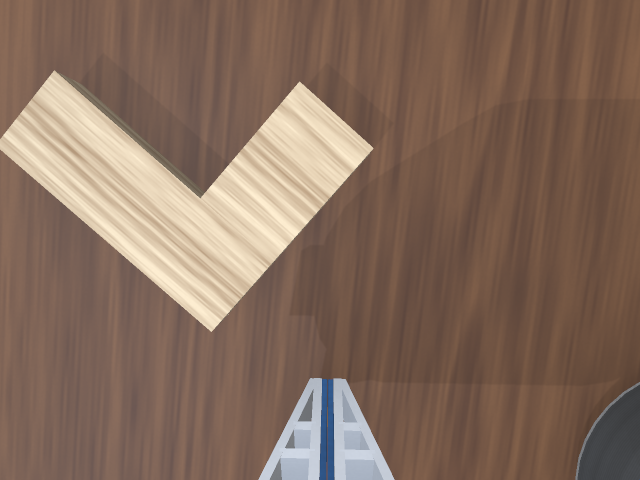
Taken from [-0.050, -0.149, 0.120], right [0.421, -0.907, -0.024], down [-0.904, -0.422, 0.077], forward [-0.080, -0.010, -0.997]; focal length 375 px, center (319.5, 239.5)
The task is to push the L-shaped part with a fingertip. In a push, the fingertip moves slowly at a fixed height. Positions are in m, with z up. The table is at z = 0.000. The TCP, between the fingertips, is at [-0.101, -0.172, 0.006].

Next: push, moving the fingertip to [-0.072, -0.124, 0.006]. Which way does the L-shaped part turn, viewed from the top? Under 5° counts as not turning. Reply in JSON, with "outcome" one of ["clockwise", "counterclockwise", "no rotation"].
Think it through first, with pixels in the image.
The push goes from [327, 388] to [226, 240].
In the image, it goes mostly up.
The center of mass is at [194, 194].
The push's line passes through the center of mass.
Pushing up, through the center of mass, slides it with almost no turn.
Answer: {"outcome": "no rotation"}
